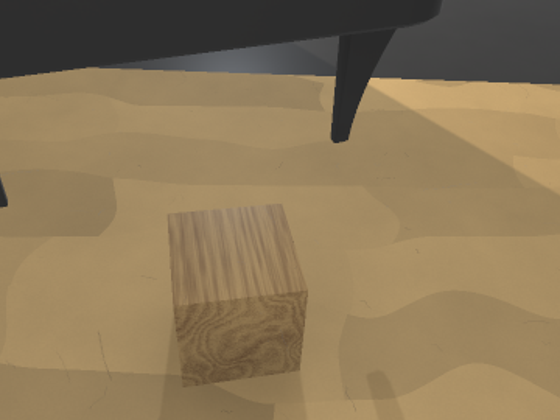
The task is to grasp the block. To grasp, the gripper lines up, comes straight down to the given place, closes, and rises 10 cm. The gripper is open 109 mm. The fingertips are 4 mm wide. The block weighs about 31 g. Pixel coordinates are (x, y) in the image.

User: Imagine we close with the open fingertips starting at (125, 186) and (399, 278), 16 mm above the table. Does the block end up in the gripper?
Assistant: No.
